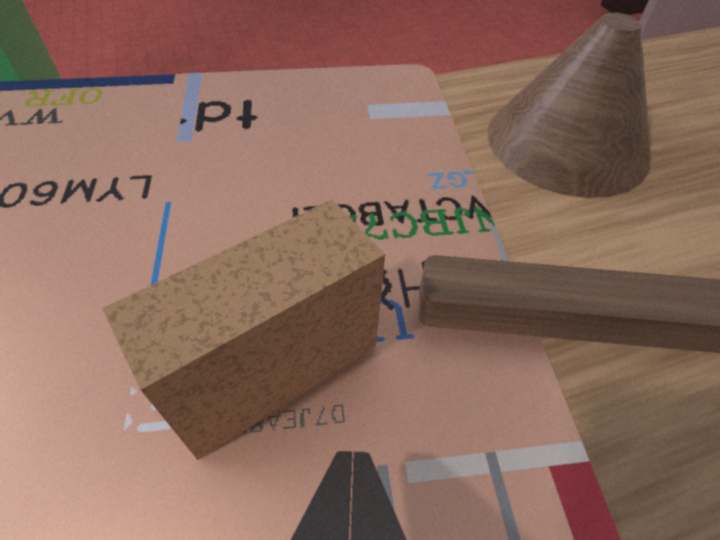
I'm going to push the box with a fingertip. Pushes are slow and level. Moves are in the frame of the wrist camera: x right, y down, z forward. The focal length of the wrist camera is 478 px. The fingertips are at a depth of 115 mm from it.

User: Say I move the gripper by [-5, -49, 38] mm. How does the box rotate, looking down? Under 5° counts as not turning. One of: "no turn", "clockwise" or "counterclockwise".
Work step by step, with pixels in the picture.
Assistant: The push goes from [352, 458] to [339, 258].
In the picture, it goes mostly up.
The center of mass is at [264, 330]. Projected to the push's height, it's at [261, 318].
The push's line passes right of the center of mass.
Pushing up, right of the center of mass, turns it counterclockwise.
Answer: counterclockwise
